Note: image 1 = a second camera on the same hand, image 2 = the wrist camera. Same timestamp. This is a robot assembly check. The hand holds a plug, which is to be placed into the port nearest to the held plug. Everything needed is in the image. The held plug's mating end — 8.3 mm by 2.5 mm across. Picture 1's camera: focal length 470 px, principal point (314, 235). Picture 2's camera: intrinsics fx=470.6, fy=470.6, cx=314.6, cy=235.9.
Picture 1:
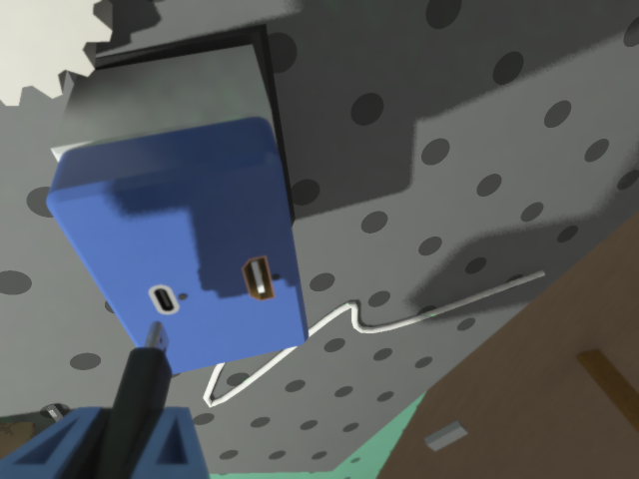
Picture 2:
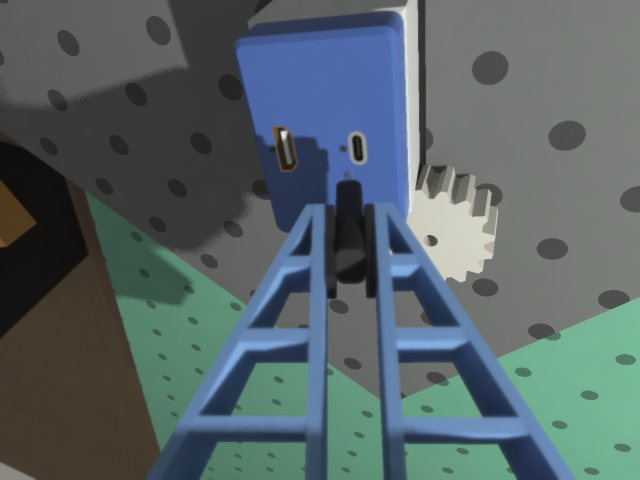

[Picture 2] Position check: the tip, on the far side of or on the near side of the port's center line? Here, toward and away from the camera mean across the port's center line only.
Far side
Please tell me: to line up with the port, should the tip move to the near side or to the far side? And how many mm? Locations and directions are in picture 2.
4.0 mm to the near side
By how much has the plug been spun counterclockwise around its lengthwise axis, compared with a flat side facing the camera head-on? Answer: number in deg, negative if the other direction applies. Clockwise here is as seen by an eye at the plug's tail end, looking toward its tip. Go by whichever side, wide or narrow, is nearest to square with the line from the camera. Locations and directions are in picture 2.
0
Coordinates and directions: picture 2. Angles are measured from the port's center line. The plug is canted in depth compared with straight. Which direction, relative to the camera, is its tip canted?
Away from the camera
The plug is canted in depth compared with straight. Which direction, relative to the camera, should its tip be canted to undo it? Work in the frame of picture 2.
Toward the camera
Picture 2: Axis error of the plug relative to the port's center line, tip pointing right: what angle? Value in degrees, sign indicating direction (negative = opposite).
-11
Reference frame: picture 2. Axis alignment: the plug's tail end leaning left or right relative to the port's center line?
Right
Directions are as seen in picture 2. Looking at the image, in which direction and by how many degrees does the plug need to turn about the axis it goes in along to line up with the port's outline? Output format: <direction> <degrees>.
counterclockwise 5
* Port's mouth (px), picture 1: (164, 300)
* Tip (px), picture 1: (160, 331)
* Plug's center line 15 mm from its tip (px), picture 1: (142, 398)
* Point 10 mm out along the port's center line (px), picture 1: (163, 334)
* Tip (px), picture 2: (348, 182)
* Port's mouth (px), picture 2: (357, 148)
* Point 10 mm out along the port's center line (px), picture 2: (351, 166)
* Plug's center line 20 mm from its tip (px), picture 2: (349, 225)
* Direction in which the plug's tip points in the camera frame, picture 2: [0.04, -0.62, 0.78]
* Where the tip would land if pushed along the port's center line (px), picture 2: (356, 160)
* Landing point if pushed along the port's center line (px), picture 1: (162, 288)
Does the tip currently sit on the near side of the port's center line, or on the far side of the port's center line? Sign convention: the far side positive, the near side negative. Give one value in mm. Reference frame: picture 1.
-4.0
